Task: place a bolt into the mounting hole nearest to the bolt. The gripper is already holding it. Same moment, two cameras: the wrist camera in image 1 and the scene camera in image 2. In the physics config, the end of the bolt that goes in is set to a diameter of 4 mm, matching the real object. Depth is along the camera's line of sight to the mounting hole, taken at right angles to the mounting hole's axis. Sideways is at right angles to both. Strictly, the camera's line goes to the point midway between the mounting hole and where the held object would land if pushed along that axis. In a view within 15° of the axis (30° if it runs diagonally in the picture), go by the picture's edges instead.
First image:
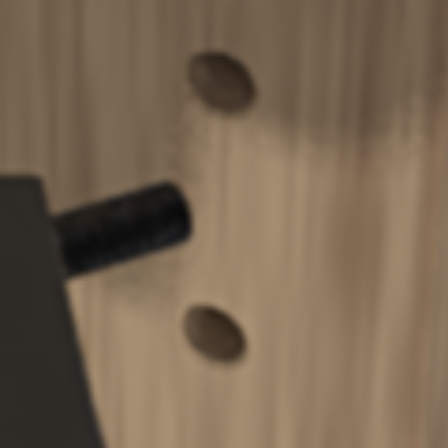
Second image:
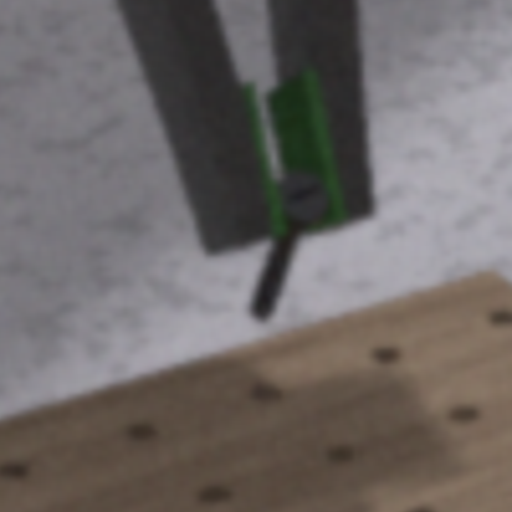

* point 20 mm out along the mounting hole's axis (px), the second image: [263, 267]
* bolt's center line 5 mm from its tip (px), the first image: [107, 233]
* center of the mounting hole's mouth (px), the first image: [218, 84]
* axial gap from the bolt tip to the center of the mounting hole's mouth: 12.1 mm
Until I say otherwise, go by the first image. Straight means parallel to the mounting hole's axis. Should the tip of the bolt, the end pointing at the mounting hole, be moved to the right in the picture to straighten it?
No
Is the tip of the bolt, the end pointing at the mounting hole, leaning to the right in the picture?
Yes
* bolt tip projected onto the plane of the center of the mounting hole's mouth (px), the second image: [262, 385]
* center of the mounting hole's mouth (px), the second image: [265, 391]
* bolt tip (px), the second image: [260, 310]
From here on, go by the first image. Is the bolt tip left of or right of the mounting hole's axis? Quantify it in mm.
right, 1.9 mm
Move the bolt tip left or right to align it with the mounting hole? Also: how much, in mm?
left, 1.9 mm
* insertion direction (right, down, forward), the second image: [0.02, 0.79, 0.62]
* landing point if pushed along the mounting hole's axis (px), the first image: [245, 99]
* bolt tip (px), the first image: [176, 211]
